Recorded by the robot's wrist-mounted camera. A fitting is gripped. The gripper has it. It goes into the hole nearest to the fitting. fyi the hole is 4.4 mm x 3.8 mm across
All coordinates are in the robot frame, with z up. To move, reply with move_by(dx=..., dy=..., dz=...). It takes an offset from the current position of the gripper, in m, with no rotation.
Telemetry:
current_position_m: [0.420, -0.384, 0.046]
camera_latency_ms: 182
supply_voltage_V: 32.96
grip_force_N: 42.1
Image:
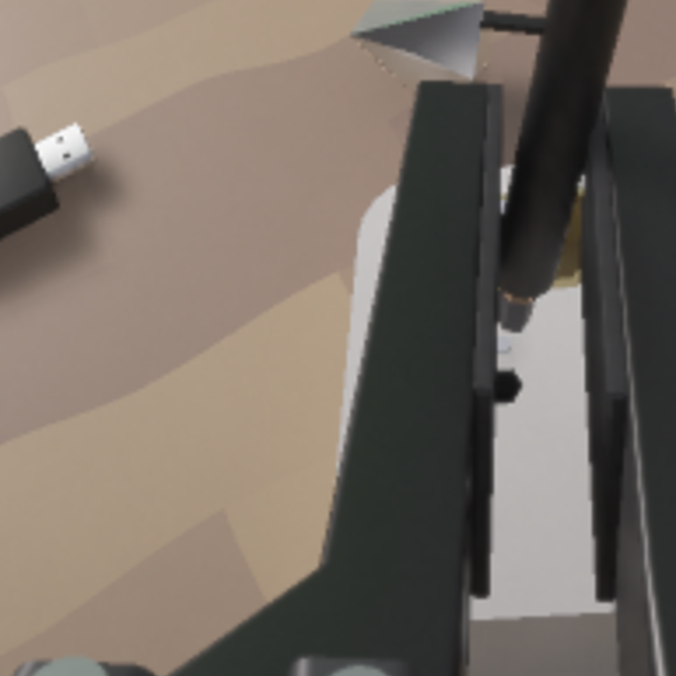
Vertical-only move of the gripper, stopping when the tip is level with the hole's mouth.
move_by(dx=0.000, dy=0.000, dz=-0.010)
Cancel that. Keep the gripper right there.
move_by(dx=0.000, dy=0.000, dz=0.000)
